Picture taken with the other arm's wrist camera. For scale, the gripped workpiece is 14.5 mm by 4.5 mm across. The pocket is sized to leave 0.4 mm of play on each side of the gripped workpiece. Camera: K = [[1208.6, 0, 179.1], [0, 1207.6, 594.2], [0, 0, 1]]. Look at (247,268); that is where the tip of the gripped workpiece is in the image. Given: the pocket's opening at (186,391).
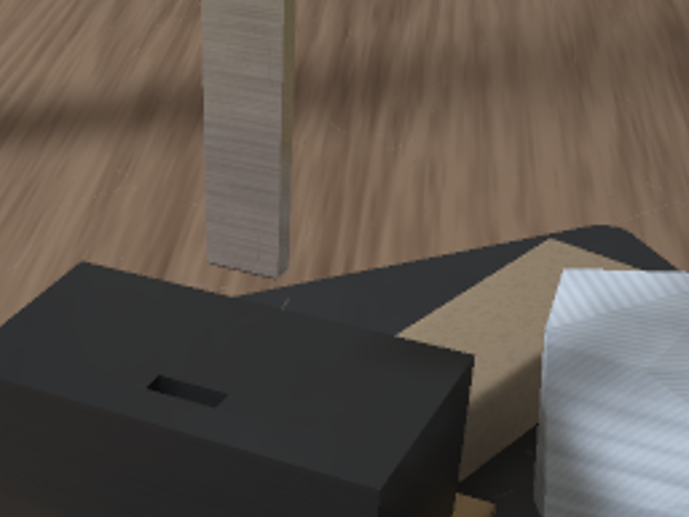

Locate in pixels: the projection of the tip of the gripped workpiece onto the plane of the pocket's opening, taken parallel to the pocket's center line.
(248,367)
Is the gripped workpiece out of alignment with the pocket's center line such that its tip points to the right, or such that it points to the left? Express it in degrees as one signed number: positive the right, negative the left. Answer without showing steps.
-1
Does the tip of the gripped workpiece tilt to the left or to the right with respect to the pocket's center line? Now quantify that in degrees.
1° left
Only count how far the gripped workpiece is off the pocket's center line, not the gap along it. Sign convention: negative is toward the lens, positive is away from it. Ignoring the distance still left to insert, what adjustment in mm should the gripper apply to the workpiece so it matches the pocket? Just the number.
-7.6
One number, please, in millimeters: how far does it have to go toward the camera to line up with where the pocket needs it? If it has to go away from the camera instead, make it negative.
+7.6 mm
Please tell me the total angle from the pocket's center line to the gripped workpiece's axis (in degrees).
1
